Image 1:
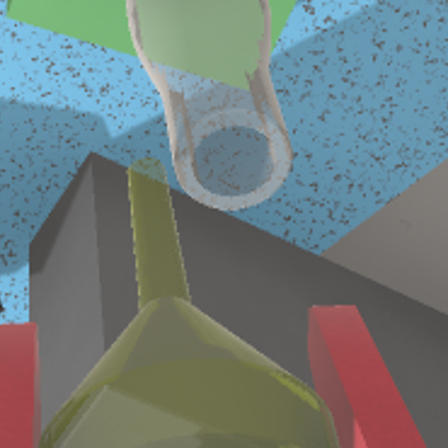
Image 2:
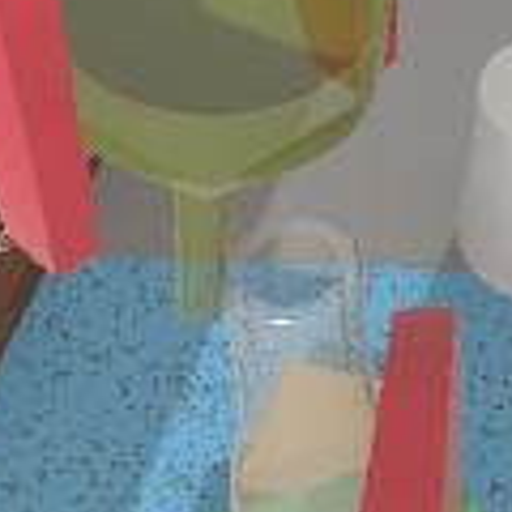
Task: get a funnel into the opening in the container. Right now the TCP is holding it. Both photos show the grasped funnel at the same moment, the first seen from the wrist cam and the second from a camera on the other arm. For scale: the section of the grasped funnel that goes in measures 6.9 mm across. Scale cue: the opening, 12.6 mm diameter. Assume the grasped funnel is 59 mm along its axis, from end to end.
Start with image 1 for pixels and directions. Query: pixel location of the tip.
(146, 170)
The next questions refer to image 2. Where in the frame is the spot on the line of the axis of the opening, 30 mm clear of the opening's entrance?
(269, 96)
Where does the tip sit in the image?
(200, 308)
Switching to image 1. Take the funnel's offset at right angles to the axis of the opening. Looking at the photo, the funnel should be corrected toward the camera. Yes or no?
No
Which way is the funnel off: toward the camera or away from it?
Toward the camera, 2.9 mm.
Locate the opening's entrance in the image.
(233, 161)
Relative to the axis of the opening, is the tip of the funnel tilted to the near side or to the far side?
Near side
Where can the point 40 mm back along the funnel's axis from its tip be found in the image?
(177, 391)
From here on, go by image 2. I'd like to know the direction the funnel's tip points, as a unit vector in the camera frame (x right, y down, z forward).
[-0.15, 0.67, 0.72]
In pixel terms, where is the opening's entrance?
(291, 268)
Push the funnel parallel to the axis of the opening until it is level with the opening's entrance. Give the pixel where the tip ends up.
(203, 322)
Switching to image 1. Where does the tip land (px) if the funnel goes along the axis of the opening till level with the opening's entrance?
(145, 161)
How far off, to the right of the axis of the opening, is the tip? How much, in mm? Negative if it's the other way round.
-13.0
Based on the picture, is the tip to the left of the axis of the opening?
Yes
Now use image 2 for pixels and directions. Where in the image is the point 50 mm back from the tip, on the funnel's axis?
(210, 40)
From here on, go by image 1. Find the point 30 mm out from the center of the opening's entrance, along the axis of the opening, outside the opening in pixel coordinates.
(262, 284)
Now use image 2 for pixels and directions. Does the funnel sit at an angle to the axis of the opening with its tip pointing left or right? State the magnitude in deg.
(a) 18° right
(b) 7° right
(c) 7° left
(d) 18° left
c
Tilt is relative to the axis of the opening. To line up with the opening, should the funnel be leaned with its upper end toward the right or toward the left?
Its upper end should be leaned toward the left.
